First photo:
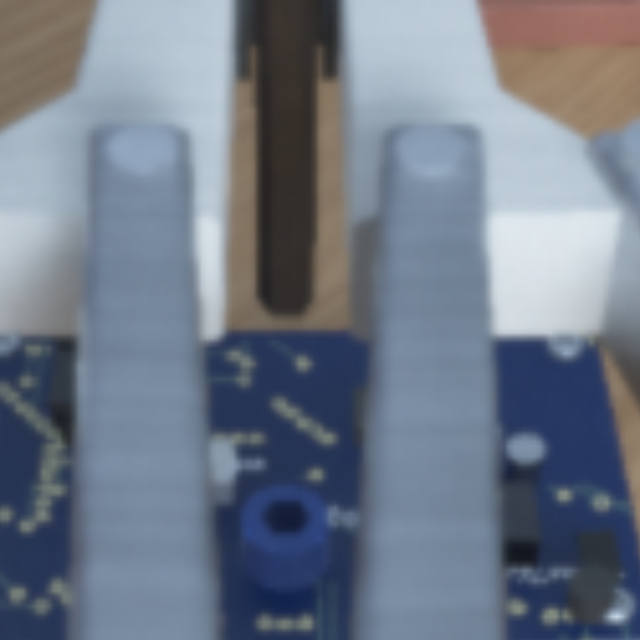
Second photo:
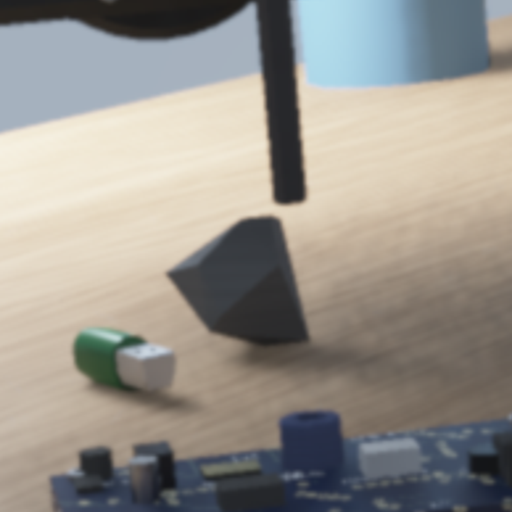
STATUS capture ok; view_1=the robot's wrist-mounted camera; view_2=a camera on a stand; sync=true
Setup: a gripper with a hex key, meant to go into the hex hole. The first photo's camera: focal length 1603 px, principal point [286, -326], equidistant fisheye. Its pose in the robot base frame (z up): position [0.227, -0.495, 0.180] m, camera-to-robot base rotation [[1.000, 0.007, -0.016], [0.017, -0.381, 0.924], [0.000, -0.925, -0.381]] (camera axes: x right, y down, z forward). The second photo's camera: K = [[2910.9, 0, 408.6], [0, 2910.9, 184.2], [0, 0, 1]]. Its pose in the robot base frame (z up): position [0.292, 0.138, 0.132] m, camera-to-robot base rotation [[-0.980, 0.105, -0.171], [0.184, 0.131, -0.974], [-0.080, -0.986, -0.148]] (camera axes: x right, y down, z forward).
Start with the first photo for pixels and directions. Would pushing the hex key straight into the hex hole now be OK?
Yes. It's lined up and straight, so slide it straight in.
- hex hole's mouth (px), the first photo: [285, 516]
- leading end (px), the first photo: [286, 302]
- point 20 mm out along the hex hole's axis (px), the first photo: [285, 414]
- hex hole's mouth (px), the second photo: [309, 416]
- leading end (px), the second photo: [290, 203]
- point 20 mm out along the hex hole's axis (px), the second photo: [299, 307]
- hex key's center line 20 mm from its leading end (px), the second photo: [280, 91]
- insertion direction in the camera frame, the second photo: [0.08, 0.99, 0.15]
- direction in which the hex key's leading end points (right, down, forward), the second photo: [0.08, 0.99, 0.15]
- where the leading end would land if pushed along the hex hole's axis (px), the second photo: [309, 416]
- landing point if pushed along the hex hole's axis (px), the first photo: [286, 516]
